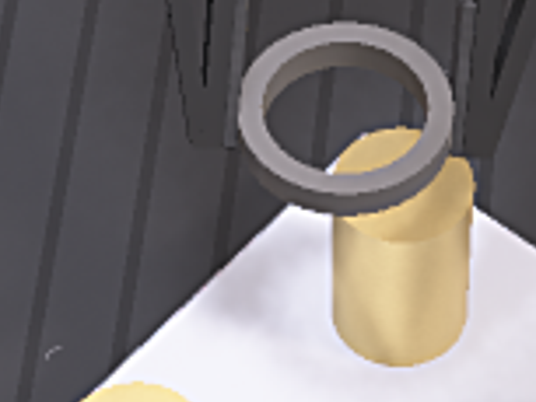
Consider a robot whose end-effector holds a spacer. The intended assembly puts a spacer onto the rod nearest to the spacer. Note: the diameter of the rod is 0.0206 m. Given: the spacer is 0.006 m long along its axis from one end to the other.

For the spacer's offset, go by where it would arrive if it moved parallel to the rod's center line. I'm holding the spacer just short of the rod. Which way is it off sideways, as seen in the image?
Left.
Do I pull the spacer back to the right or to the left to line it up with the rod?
right
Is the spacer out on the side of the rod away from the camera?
Yes
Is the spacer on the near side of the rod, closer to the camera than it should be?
No
